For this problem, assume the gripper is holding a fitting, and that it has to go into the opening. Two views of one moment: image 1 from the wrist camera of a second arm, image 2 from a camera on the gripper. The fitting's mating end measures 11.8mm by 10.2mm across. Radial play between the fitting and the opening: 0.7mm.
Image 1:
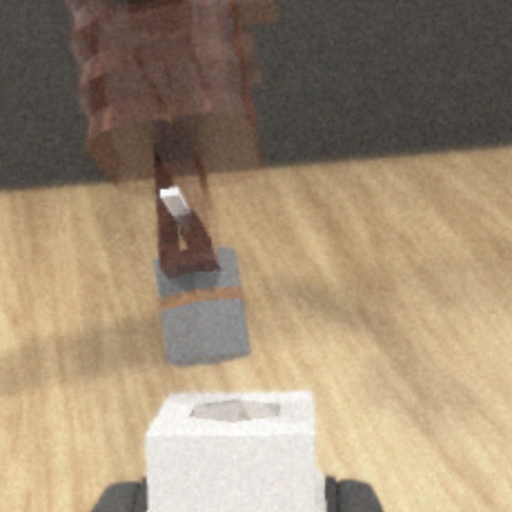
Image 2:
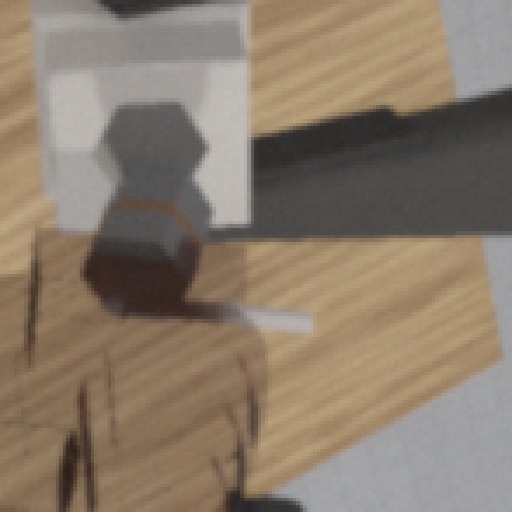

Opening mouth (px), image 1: (235, 410)

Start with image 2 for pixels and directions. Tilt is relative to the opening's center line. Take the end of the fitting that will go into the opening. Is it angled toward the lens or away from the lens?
Toward the lens

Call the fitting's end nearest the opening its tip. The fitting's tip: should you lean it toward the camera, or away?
away
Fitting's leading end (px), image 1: (211, 360)
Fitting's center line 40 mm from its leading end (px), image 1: (165, 57)
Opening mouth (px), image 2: (150, 150)
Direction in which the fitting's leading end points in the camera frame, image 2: [0.23, -0.63, 0.74]
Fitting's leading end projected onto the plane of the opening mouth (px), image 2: (157, 174)

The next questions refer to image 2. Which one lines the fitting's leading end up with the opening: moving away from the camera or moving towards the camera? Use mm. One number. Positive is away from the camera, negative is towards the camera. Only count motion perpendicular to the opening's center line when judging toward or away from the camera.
-3.0

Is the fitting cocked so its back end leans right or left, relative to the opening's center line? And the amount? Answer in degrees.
Left, 17°
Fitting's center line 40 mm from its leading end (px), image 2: (70, 466)
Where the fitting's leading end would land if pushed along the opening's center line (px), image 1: (212, 411)
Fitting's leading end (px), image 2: (161, 202)
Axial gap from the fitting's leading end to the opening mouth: 6.8 mm
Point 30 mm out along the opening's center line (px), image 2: (170, 290)
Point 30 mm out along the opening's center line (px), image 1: (229, 173)
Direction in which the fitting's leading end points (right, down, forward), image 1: [0.15, 0.99, -0.06]

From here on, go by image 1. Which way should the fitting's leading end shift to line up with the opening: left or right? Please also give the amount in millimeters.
Right, 3.0 mm

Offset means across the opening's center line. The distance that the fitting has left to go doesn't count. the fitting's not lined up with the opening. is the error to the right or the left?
to the left
